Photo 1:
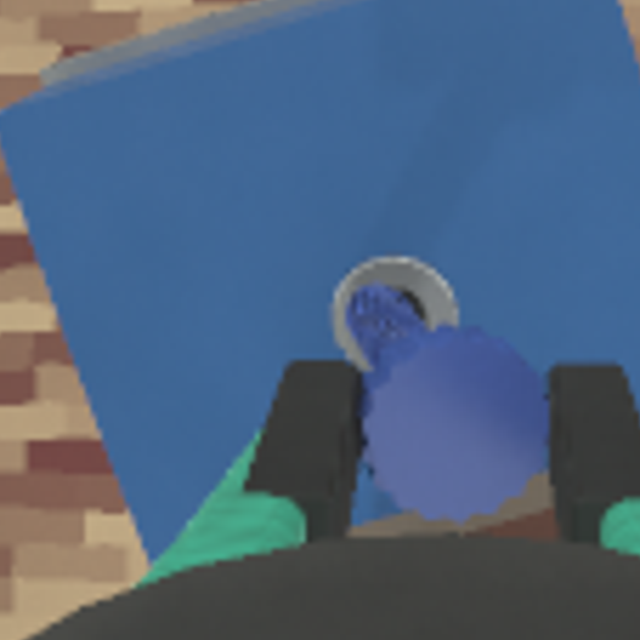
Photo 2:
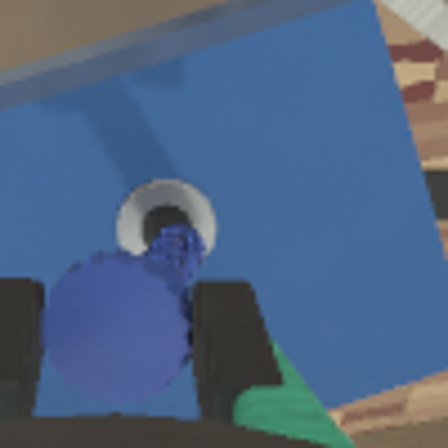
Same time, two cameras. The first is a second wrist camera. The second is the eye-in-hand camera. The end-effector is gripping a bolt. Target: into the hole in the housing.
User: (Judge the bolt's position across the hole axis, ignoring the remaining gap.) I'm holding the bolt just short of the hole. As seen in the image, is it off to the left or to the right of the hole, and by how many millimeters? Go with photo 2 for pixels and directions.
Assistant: To the right, 1.8 mm
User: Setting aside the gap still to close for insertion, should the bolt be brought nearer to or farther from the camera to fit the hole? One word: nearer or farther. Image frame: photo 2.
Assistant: nearer
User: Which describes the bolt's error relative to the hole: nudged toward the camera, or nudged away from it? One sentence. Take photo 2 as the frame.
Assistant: It's nudged away from the camera.
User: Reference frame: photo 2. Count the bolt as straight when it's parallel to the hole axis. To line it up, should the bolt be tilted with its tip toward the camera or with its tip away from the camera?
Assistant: Tilt it 3° with its tip toward the camera.
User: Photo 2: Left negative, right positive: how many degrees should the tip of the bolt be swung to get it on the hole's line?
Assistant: -13°
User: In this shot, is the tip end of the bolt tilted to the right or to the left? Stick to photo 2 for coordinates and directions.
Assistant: It's tilted to the right.
